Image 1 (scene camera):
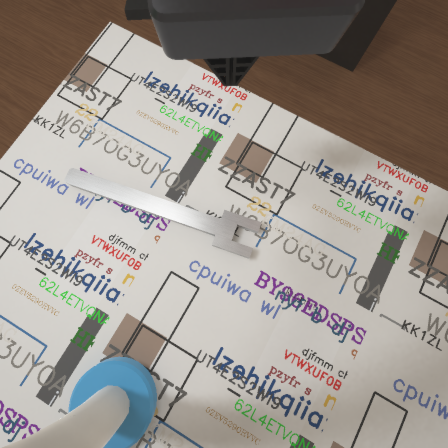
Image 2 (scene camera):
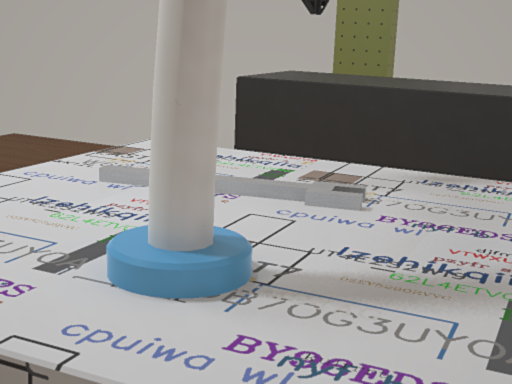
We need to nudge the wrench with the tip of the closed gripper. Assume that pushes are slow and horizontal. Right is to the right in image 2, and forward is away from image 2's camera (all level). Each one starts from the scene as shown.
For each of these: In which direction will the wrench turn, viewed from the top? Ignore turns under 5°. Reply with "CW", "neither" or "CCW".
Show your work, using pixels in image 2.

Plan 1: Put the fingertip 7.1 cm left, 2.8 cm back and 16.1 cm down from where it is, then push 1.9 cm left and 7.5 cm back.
Center of mass: (239, 186)
Path: (237, 179) to (213, 196)
Looking along the push, its line passes 1.2 cm right of the center of mass.
Pushing on the right turns it counterclockwise.
Answer: CCW

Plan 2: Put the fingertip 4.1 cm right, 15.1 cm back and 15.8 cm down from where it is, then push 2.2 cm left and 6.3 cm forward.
Center of mass: (239, 186)
Path: (370, 213) to (334, 194)
Looking along the push, its line passes 7.4 cm right of the center of mass.
Pushing on the right turns it counterclockwise.
Answer: CCW

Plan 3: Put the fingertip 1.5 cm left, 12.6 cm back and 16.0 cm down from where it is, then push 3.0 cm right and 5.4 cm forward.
Center of mass: (239, 186)
Path: (300, 205) to (328, 192)
Looking along the push, its line passes 7.6 cm right of the center of mass.
Pushing on the right turns it counterclockwise.
Answer: CCW

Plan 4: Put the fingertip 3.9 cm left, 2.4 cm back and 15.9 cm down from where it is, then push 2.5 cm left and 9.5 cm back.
Center of mass: (239, 186)
Path: (269, 177) to (243, 199)
Looking along the push, its line passes 1.8 cm left of the center of mass.
Pushing on the left turns it clockwise.
Answer: CW

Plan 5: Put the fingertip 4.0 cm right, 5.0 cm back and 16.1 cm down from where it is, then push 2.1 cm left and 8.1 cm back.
Center of mass: (239, 186)
Path: (353, 188) to (341, 209)
Looking along the push, its line passes 10.1 cm left of the center of mass.
Pushing on the left turns it clockwise.
Answer: CW

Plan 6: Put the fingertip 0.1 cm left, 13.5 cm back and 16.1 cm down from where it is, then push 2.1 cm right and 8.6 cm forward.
Center of mass: (239, 186)
Path: (317, 209) to (332, 187)
Looking along the push, its line passes 8.2 cm right of the center of mass.
Pushing on the right turns it counterclockwise.
Answer: CCW
